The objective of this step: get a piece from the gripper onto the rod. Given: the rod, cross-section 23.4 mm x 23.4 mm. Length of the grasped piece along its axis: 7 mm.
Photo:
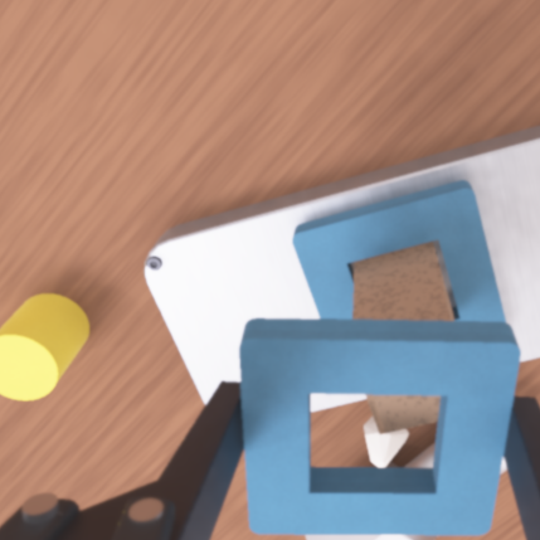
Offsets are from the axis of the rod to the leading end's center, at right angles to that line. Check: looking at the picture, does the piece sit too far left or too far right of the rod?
Too far left
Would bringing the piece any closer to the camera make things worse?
Yes
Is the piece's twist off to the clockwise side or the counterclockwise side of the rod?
clockwise
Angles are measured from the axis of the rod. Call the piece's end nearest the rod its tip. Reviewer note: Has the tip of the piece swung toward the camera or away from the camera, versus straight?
The tip has swung 4° toward the camera.
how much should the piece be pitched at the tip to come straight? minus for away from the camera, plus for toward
-4°
